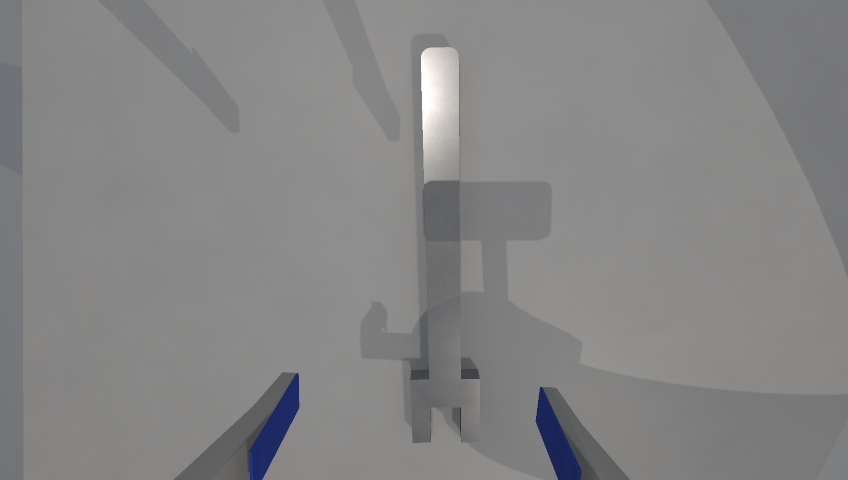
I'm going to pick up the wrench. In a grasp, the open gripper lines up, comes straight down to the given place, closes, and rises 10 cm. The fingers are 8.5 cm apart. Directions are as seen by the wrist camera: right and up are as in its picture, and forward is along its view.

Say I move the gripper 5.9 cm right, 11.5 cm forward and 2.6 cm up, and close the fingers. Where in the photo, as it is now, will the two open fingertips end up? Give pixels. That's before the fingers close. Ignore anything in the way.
(446, 282) and (578, 289)

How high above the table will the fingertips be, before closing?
0.7 cm

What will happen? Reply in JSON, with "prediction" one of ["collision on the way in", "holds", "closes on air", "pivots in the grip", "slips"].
{"prediction": "collision on the way in"}
